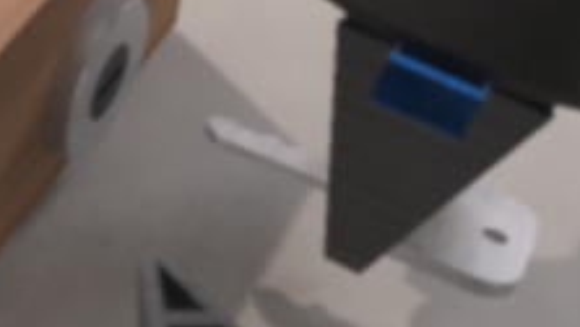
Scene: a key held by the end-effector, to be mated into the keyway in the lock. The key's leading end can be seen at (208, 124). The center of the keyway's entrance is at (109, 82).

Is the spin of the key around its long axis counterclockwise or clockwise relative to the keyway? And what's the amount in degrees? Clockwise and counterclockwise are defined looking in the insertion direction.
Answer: 16° clockwise

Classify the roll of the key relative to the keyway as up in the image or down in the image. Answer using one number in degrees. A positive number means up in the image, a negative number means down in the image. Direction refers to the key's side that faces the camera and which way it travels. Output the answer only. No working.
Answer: 16

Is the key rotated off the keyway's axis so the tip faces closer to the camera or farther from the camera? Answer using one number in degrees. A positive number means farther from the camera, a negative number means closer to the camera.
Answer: 0

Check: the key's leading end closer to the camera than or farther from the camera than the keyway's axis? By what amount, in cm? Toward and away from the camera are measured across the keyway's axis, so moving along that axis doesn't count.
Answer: 0.01 cm farther
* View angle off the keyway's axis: 74°
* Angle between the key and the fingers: 86°
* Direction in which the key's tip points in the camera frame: [-0.86, -0.41, 0.29]
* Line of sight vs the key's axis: 79°
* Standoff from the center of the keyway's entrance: 1.85 cm
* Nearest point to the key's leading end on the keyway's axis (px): (208, 123)
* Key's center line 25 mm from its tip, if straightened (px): (349, 183)
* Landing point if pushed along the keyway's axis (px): (109, 82)
